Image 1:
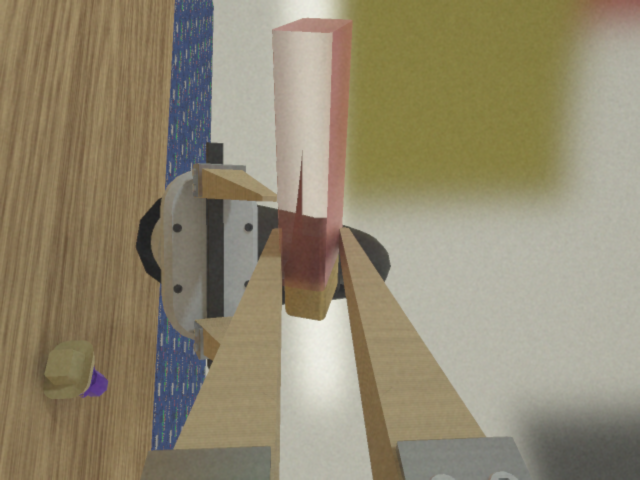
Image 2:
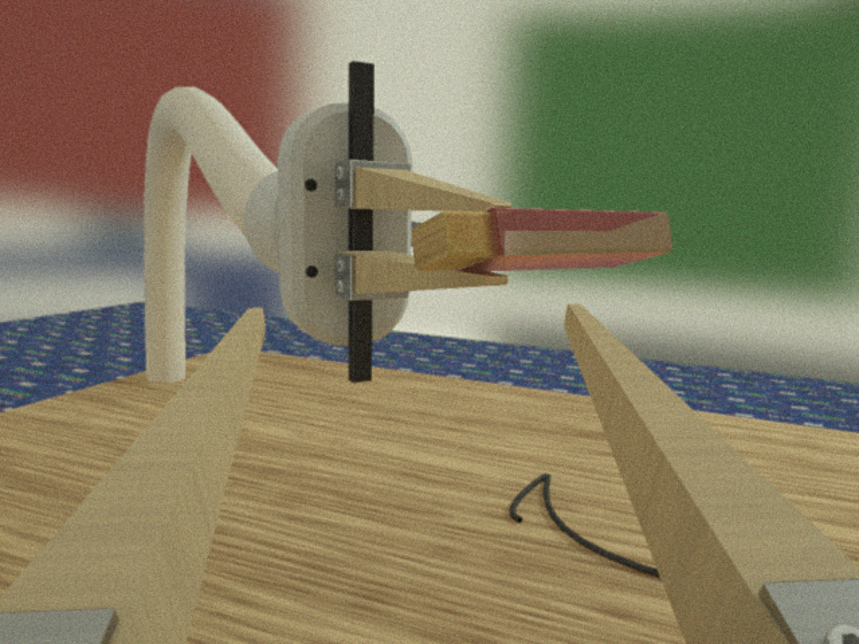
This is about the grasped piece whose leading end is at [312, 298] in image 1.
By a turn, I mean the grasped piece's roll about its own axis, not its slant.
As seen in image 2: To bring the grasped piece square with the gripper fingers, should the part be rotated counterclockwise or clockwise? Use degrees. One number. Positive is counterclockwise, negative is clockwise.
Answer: -17

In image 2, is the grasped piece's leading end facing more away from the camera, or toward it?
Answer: Toward

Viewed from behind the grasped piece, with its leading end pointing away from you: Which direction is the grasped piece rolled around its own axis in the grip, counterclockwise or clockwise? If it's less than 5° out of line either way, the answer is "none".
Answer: Clockwise
